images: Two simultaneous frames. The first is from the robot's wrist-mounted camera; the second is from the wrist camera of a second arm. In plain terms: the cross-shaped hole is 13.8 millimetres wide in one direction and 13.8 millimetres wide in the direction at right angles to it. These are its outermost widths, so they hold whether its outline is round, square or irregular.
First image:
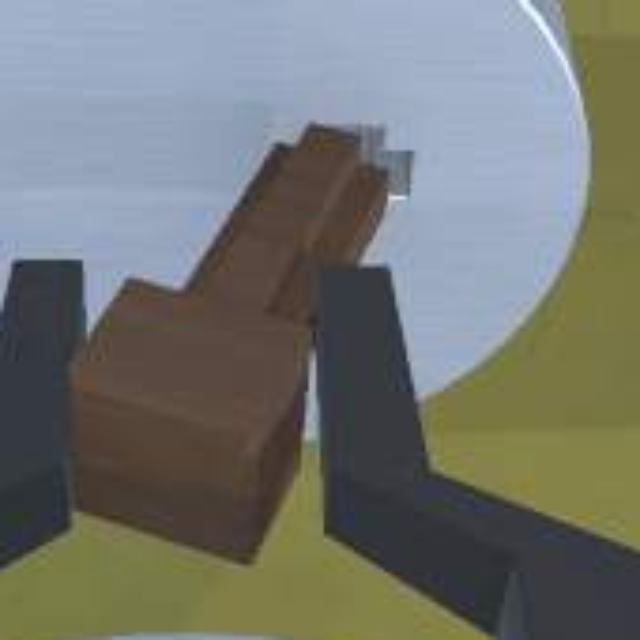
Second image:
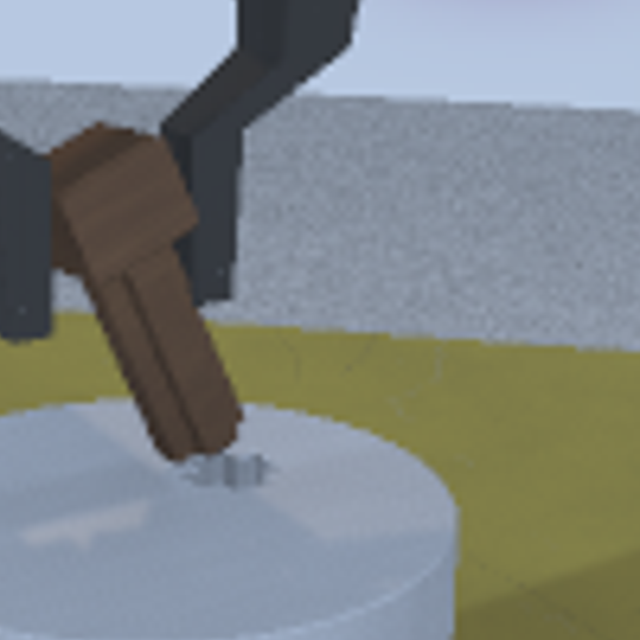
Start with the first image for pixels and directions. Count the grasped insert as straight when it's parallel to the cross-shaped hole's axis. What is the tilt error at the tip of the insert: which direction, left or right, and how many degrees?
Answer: Right, 20.6°
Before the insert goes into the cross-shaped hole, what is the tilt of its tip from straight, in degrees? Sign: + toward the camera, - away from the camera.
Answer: -7.7°
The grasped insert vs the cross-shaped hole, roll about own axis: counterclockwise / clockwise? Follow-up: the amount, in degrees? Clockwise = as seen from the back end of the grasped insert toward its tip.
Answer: Counterclockwise, 0.5 degrees
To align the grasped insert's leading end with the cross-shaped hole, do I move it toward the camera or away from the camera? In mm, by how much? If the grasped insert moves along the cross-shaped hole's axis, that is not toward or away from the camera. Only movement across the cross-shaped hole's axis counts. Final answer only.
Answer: Away, 3.7 mm
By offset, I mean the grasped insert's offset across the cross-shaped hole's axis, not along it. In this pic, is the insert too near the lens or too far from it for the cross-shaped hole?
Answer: Too near
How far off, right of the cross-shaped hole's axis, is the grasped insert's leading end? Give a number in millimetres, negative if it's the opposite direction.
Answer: -1.8
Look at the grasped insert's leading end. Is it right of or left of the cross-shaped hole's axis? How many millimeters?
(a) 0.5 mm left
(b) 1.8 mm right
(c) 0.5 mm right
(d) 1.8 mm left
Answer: d
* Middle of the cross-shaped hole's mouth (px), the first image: (349, 174)
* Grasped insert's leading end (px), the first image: (333, 174)
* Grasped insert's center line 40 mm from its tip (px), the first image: (195, 410)
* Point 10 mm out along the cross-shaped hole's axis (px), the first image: (354, 235)
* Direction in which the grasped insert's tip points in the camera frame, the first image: [0.37, -0.61, 0.70]
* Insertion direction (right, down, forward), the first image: [0.01, -0.72, 0.69]
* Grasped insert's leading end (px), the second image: (203, 440)
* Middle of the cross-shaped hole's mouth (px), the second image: (228, 469)
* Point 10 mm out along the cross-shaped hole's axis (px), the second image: (228, 407)
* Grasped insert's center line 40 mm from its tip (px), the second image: (103, 210)
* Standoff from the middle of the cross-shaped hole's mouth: 4.0 mm
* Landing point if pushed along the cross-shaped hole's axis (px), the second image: (203, 465)
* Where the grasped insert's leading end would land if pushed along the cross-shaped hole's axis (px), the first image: (331, 150)
